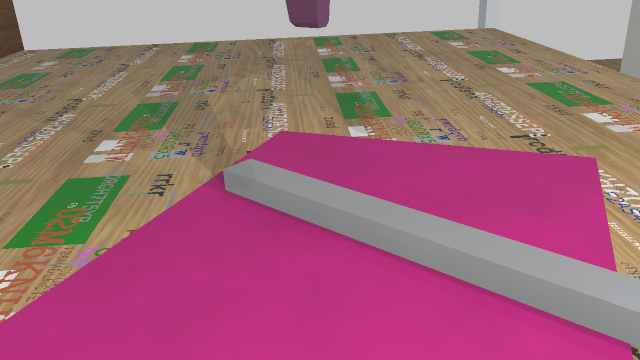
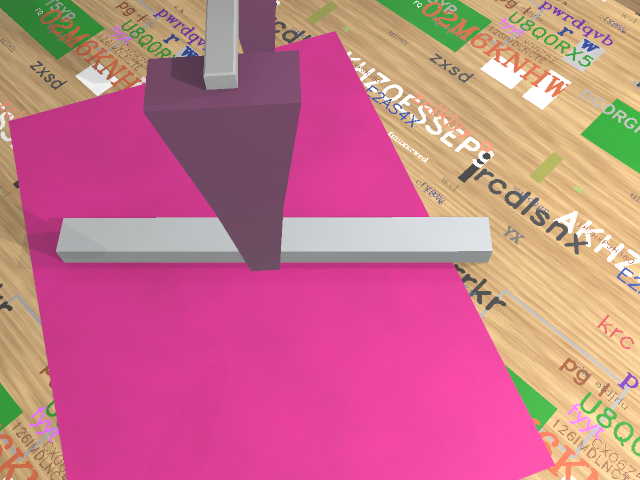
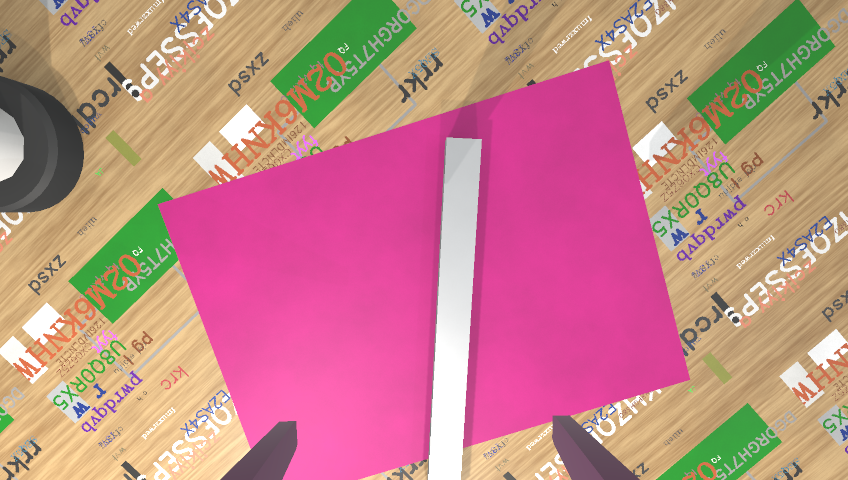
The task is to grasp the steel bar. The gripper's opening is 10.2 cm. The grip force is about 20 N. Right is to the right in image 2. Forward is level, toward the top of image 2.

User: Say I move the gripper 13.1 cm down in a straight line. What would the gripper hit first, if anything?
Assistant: The table
